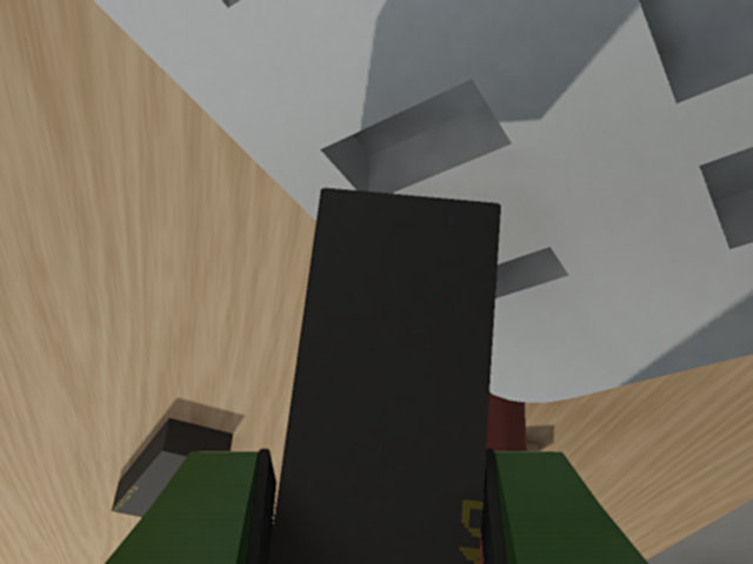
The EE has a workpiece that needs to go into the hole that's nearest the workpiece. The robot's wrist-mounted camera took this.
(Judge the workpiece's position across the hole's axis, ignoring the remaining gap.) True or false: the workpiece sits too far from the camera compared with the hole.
True
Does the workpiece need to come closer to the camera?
Yes.
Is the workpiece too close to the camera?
No.
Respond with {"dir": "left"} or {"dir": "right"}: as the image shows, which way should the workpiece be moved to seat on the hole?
{"dir": "right"}
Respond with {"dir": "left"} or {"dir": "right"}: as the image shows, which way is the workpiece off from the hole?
{"dir": "left"}
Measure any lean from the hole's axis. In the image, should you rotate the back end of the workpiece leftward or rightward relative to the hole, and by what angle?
Rightward, 5.9°
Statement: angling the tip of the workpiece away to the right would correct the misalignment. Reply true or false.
false
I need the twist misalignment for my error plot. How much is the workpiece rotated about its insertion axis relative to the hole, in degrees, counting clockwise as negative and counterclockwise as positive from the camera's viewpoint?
-31.6°
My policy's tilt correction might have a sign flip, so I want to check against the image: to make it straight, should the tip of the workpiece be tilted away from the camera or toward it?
The tip should be tilted away from the camera.
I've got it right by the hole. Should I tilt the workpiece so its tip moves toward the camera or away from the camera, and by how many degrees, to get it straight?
Tip away from the camera, 19.8°
